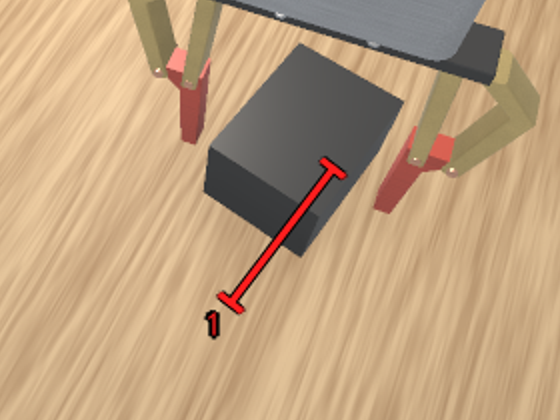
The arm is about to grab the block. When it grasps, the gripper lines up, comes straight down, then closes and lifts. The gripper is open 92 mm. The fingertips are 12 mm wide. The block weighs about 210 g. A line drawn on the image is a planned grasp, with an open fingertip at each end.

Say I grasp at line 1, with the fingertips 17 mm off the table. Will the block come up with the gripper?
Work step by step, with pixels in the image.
Open fingertips: (230, 302) and (333, 168)
Way in: a finger hits the block at (336, 129).
Answer: No
